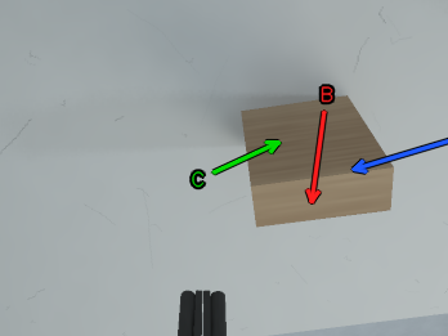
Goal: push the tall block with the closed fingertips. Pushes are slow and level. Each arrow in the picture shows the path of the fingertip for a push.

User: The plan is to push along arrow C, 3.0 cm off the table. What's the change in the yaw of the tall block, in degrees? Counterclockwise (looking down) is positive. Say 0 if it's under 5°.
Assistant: -17
